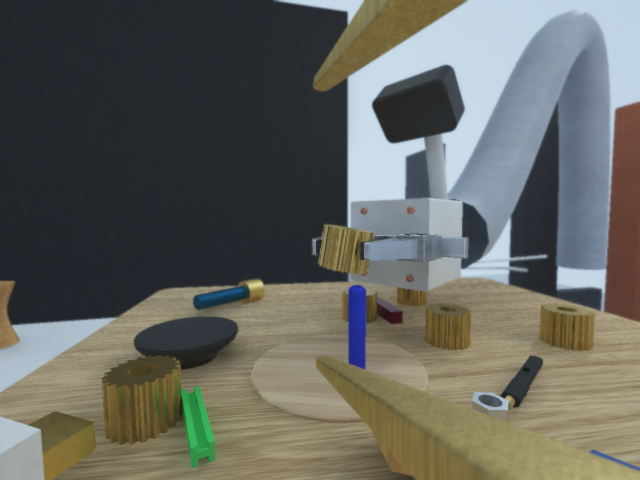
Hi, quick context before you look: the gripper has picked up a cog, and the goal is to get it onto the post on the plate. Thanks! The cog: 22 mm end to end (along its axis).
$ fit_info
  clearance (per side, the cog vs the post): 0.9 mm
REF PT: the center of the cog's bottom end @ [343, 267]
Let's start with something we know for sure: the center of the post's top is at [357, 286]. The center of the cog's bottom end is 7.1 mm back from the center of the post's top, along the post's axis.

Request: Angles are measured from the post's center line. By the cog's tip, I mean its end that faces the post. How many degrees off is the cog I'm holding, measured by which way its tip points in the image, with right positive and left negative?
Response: -9°

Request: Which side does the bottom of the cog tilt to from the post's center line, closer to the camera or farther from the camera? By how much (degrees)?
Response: Farther, 1°

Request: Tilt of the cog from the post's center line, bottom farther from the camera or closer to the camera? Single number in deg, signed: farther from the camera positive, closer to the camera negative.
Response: 1

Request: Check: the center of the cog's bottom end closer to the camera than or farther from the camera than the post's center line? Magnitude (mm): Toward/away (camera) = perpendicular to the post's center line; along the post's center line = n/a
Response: Hard to tell from this view: probably between 13.0 mm farther and 23.0 mm farther. A closer look or another angle would help.

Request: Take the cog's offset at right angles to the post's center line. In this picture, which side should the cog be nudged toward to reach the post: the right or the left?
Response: It should be nudged toward the right.

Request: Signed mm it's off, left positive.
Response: 7.4 mm
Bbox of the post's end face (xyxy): [351, 285, 362, 287]
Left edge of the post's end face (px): [351, 286]
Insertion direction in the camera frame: [0.01, 1.00, 0.07]
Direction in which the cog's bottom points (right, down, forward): [-0.15, 0.98, 0.10]
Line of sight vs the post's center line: 78°
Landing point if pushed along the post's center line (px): [343, 280]
